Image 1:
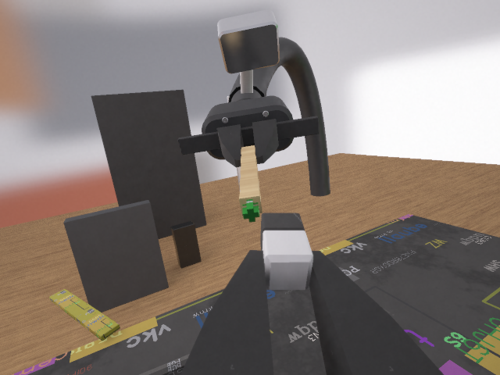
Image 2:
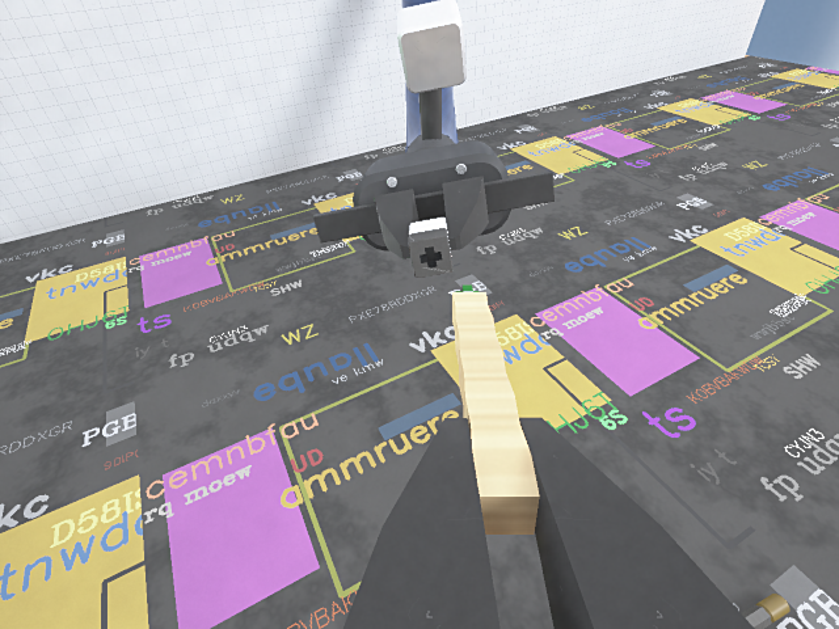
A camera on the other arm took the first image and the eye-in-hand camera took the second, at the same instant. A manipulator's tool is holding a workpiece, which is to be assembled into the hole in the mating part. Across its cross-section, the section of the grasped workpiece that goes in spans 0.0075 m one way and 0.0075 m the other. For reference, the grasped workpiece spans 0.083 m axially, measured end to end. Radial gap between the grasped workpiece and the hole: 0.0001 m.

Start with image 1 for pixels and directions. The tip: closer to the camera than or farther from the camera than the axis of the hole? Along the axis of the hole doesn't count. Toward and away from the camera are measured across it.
farther
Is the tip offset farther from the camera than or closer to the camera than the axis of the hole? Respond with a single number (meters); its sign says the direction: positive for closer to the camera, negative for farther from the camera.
-0.0060
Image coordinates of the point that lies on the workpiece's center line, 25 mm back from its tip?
(250, 189)
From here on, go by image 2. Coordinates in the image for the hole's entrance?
(430, 257)
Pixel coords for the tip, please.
(466, 294)
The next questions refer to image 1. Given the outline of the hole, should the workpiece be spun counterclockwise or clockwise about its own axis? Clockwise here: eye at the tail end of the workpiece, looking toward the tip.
counterclockwise
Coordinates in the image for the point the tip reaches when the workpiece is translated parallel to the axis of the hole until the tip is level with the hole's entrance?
(252, 243)
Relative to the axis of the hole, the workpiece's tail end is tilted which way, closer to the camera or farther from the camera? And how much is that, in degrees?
0 degrees
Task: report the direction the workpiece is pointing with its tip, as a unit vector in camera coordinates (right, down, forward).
[0.02, 0.46, -0.89]
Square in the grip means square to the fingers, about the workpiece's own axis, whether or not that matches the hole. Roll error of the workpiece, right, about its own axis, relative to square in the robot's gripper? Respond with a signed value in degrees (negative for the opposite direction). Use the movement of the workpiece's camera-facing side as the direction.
0
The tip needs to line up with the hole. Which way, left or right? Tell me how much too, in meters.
0.0110 m right
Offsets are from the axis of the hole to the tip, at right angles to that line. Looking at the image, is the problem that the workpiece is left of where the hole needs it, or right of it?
It's left of it.
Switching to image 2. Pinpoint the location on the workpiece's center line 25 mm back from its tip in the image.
(473, 333)
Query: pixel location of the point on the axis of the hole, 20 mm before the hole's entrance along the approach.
(431, 279)
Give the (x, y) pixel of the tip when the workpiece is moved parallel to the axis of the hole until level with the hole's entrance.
(462, 271)
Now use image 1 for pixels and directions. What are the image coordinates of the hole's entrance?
(279, 228)
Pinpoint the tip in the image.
(251, 215)
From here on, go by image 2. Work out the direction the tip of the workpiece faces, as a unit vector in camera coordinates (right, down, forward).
[0.01, -0.46, 0.89]
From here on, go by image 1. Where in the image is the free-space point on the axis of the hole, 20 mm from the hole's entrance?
(274, 201)
